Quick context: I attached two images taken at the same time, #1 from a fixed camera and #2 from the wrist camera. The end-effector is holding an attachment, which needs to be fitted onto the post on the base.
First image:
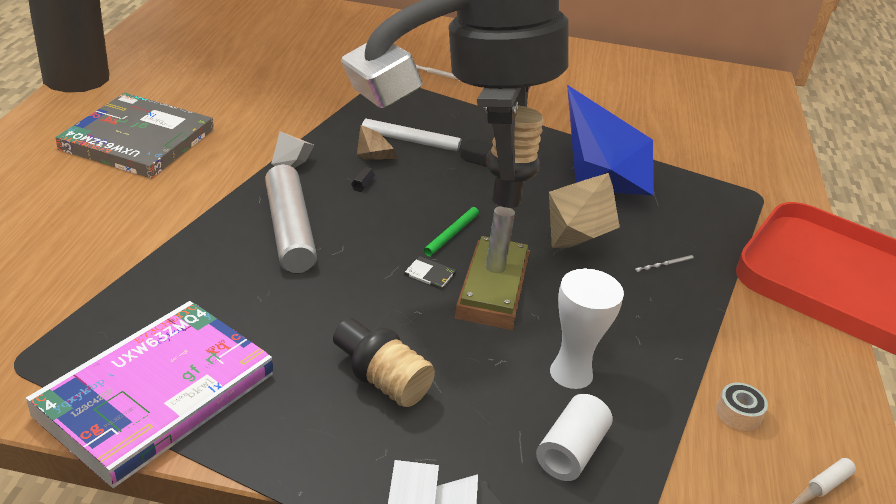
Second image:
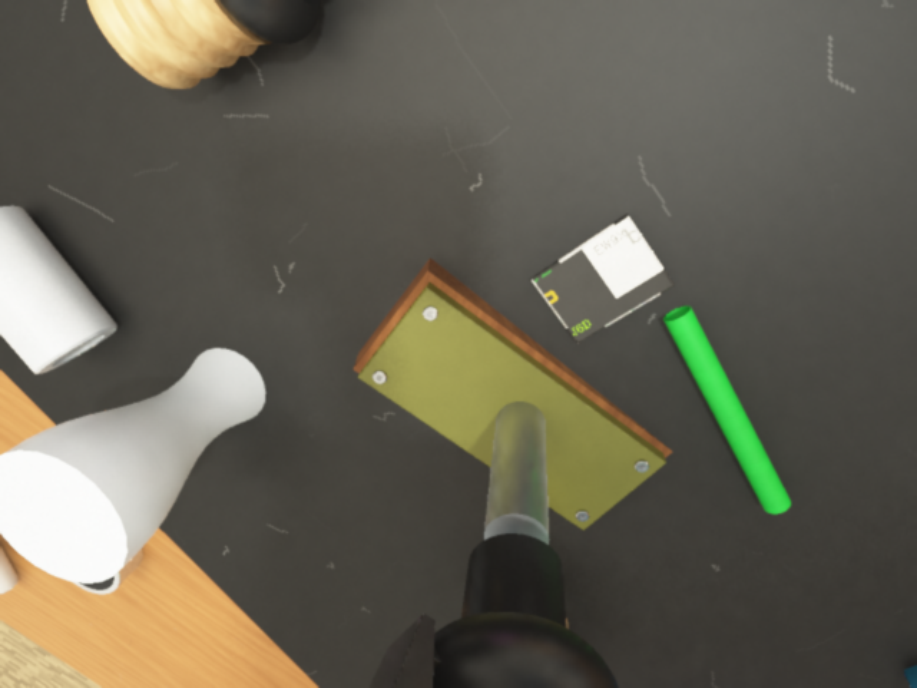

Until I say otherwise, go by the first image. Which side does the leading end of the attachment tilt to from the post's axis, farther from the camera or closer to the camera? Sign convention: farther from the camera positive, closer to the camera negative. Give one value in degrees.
0
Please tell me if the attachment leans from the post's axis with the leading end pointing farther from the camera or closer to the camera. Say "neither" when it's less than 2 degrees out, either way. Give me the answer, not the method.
neither
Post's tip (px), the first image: (504, 211)
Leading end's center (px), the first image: (506, 201)
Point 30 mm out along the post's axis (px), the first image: (510, 175)
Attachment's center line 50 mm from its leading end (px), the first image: (516, 139)
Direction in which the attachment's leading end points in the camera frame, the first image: [-0.11, 0.85, 0.52]
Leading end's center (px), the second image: (515, 567)
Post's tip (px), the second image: (516, 538)
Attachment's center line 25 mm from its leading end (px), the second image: (511, 672)
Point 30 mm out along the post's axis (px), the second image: (512, 653)
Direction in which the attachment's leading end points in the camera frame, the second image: [0.12, -0.44, 0.89]
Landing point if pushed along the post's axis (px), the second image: (516, 538)
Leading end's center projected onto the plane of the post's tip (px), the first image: (504, 211)
